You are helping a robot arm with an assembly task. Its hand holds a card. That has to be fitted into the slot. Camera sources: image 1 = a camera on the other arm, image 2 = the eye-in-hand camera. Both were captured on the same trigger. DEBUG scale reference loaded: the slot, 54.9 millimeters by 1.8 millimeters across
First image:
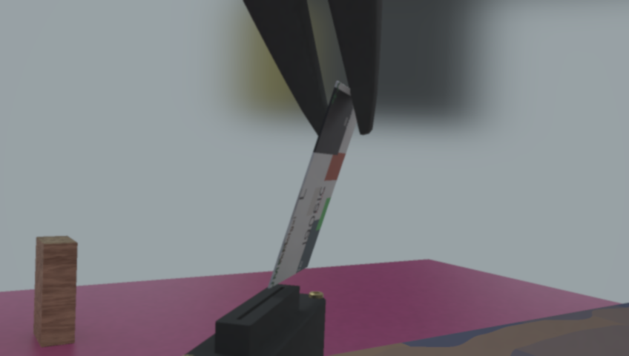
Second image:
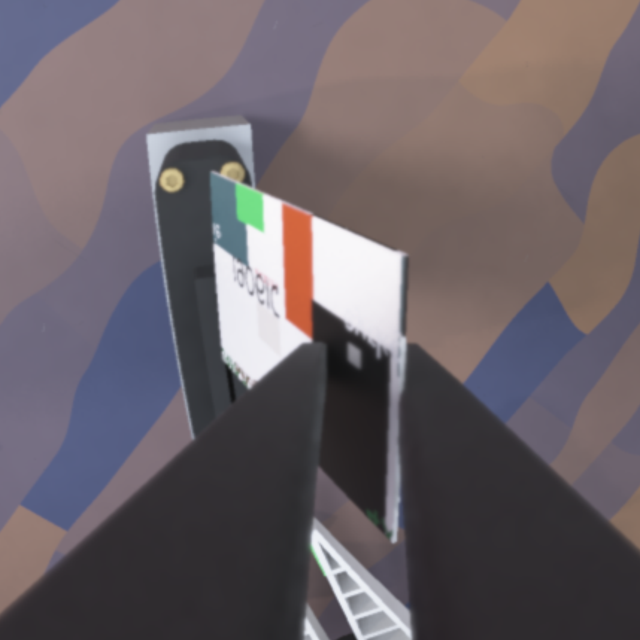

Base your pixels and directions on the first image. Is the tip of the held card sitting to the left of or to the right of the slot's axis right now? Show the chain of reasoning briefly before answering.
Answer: Tip at [289, 276], slot at [263, 301]
Gap along the axis ≈ 3.0 mm
Pushed straight in, it lands at [289, 283]
Its miss has a component of 25.0 px right
Scale that way ≈ 2.43 px/mm
Offset = 25.0 / 2.43 = 10.3 mm
So: Right
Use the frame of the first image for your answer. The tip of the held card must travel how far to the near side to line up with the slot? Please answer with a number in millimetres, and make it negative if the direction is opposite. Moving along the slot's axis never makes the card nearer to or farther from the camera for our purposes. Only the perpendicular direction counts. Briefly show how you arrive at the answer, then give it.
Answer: The first image: tip at [289, 276], slot at [263, 301]
The second image: tip at [217, 269], slot at [230, 379]
Let g be the gap along the axis, d the offset away from the first image's camera, and s the offset to the right in the first image
s ≈ 10.3 mm
In the first image it looks 10.9 mm out along the axis: 0.97 g + 0.24 d - 0.01 s = 10.9
In the second image it looks -29.9 mm out along the axis: 0.48 g - 0.84 d - 0.24 s = -29.9
Solving: g = 2.9 mm, d = 34.3 mm
So: 34.3
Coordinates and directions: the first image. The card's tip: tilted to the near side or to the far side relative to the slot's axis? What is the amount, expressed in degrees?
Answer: Far side, 5°
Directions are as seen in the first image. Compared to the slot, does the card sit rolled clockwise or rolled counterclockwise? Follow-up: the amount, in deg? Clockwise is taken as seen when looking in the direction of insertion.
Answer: Clockwise, 3°
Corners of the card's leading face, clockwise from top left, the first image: [268, 287], [304, 267], [306, 267], [270, 288]
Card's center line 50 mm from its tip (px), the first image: [325, 169]
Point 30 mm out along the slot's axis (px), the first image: [266, 223]
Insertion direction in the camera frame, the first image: [-0.04, 1.00, 0.03]
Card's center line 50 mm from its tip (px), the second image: [298, 337]
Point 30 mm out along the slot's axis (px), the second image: [239, 435]
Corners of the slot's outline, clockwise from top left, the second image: [215, 296], [222, 296], [244, 451], [239, 452]
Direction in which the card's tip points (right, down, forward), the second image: [-0.54, -0.27, 0.80]
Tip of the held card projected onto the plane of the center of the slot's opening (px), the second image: [216, 266]
